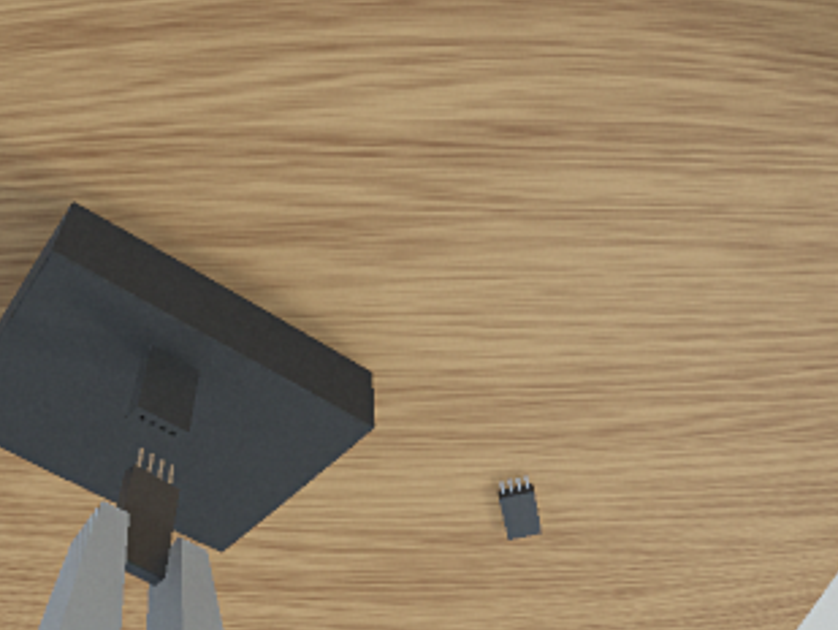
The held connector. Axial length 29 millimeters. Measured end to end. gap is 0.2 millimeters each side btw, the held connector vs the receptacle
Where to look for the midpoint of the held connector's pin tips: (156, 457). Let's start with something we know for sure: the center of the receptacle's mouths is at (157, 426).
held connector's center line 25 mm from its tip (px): (138, 554)
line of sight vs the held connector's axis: 47.4 deg
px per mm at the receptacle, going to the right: 4.6

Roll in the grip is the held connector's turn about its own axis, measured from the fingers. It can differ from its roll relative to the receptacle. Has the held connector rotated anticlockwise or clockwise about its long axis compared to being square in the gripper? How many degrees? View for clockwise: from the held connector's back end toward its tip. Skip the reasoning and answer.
clockwise, 4.1 deg
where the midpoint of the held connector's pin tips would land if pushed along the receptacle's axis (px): (164, 421)
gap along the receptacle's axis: 1.05 cm

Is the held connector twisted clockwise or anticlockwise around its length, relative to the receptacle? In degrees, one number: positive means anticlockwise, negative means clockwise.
-4.1

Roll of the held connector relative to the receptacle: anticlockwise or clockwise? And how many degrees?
clockwise, 4.1 deg
